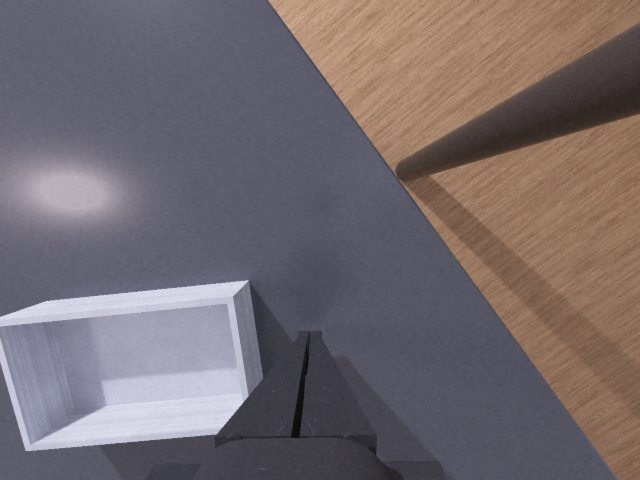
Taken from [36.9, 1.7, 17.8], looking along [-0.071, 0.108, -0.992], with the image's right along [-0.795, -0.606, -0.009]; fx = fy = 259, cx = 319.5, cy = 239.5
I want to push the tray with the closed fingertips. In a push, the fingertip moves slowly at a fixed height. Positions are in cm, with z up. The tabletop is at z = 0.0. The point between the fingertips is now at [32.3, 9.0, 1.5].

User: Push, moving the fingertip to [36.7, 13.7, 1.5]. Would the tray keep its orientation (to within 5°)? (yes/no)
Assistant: yes
